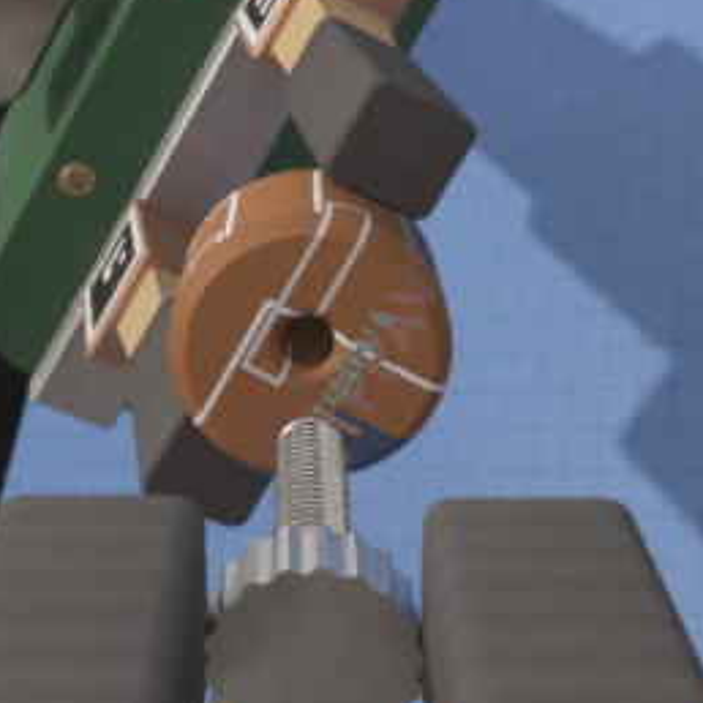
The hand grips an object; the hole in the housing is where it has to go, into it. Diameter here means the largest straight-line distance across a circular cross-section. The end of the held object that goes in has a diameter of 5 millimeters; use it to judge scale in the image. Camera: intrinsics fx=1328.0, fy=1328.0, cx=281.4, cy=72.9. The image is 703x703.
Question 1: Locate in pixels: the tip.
(310, 447)
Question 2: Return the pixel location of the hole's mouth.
(307, 344)
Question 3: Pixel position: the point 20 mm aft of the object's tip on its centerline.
(312, 621)
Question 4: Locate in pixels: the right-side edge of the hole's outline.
(335, 345)
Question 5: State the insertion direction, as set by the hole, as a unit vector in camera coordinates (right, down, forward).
[0.02, -0.19, 0.98]
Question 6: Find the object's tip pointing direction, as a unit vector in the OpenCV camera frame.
[0.02, -0.21, 0.98]
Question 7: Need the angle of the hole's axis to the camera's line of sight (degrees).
22.8°
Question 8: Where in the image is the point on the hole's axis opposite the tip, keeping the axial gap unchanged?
(306, 502)
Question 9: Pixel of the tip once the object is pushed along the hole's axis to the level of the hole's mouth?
(310, 301)
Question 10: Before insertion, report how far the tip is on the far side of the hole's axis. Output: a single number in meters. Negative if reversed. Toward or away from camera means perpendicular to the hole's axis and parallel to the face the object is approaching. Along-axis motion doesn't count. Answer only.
-0.0042
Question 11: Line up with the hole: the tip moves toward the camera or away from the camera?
away
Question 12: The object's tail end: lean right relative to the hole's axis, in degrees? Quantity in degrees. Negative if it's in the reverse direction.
+0.2
